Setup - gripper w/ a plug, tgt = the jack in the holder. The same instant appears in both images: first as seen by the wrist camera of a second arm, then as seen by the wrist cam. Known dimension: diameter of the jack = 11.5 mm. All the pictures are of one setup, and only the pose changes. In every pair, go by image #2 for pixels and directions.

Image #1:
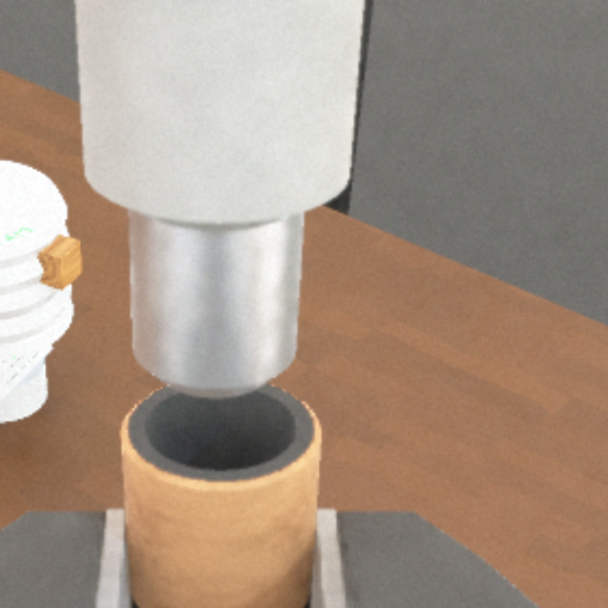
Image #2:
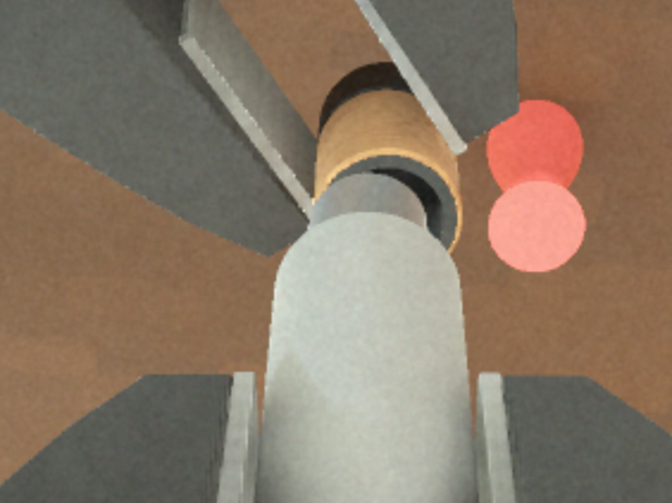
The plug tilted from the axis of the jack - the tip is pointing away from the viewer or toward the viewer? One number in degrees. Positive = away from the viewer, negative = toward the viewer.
-2
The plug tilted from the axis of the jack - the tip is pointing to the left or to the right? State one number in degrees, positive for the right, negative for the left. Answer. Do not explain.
0
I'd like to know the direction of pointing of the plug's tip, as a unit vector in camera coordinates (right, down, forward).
[0.00, -0.66, 0.75]

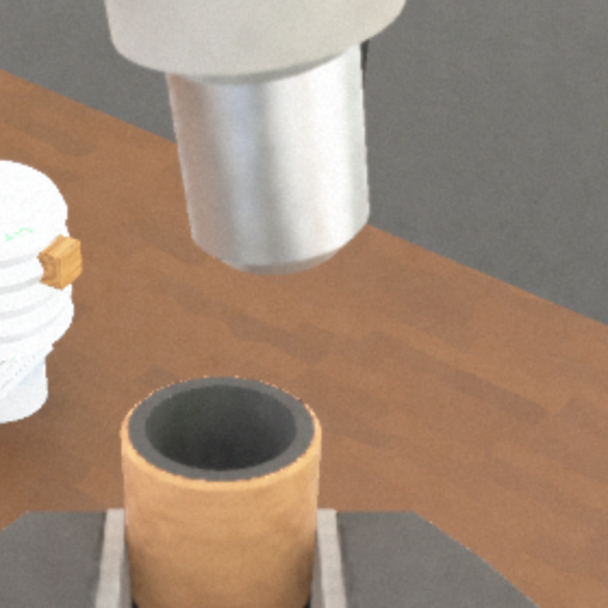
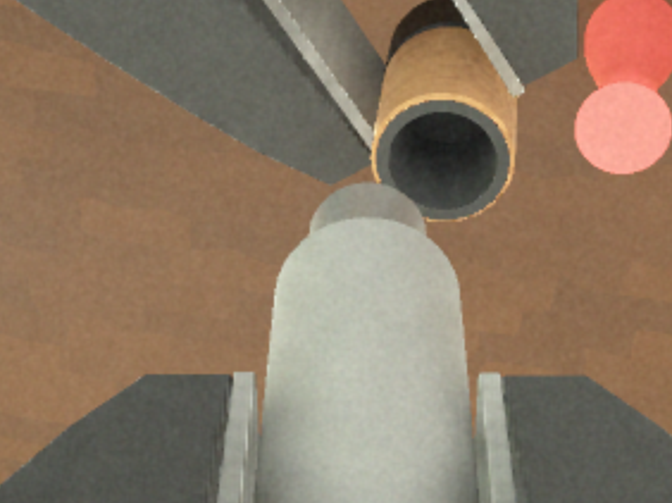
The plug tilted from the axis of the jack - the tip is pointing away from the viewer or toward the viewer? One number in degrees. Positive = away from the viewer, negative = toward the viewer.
7
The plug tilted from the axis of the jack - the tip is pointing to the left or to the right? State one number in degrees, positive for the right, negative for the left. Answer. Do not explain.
-5
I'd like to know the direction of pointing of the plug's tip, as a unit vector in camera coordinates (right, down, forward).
[0.00, -0.64, 0.77]

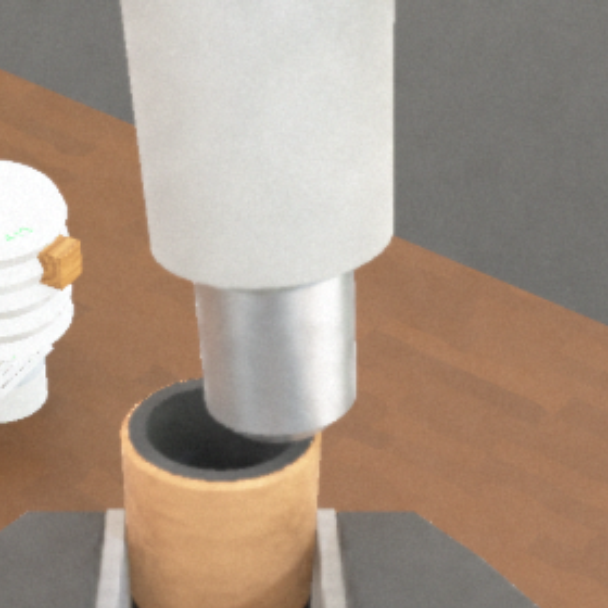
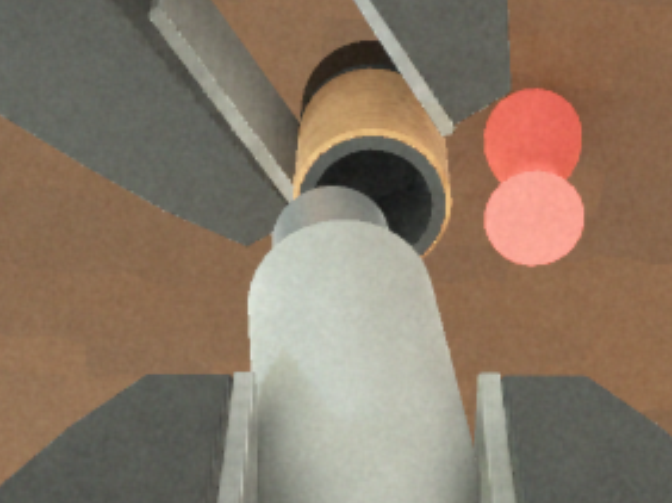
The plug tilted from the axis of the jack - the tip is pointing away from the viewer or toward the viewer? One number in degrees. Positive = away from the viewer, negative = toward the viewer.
1
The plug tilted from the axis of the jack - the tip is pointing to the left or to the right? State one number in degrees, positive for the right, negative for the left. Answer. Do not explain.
-5
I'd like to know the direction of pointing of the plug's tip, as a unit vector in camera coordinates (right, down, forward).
[-0.10, -0.63, 0.77]

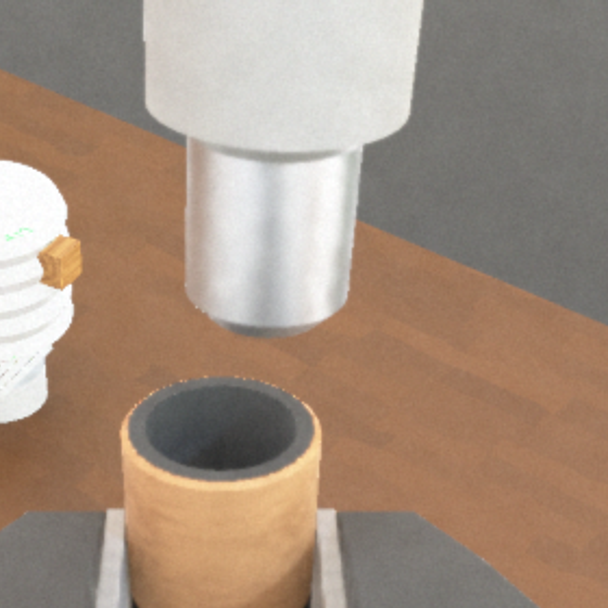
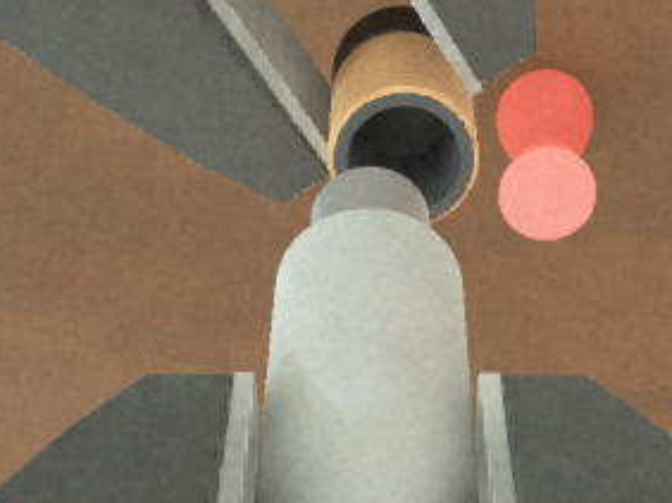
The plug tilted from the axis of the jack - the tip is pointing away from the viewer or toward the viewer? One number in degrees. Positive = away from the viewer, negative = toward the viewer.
-3
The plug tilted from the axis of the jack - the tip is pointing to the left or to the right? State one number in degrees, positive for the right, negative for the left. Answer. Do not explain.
0
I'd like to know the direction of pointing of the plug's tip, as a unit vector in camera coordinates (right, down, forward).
[0.00, -0.68, 0.73]

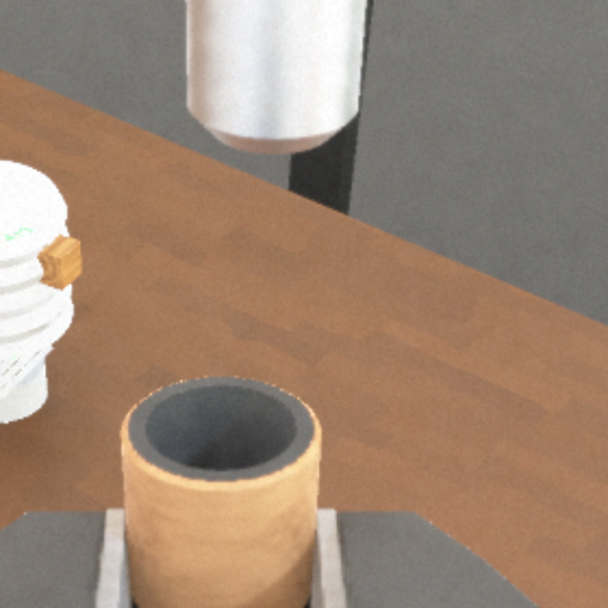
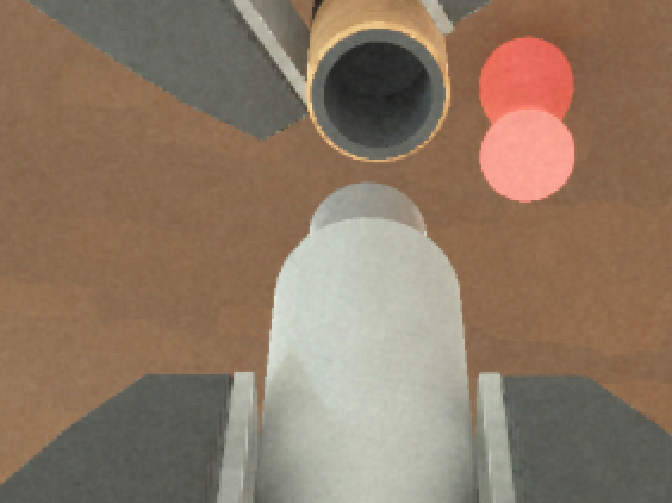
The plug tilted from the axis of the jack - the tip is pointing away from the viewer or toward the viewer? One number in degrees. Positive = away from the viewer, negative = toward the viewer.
0
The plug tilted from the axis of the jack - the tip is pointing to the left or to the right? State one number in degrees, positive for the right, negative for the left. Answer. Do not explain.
0
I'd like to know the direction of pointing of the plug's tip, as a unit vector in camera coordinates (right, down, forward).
[0.00, -0.64, 0.77]
